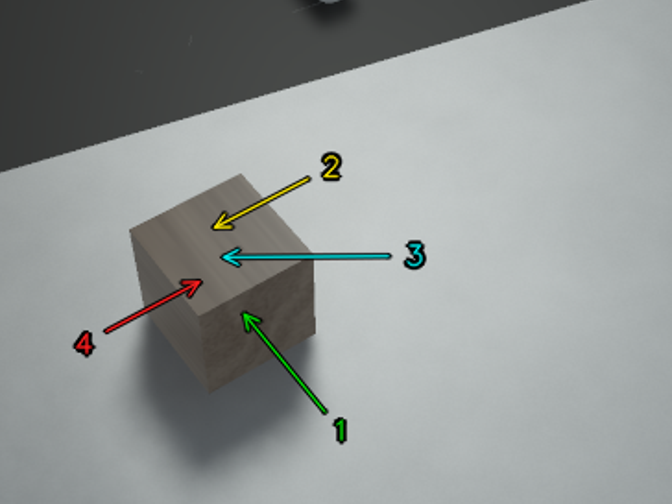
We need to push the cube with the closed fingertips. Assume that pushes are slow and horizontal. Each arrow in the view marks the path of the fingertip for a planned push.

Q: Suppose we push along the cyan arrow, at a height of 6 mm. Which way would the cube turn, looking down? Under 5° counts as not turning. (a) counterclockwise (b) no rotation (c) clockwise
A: a
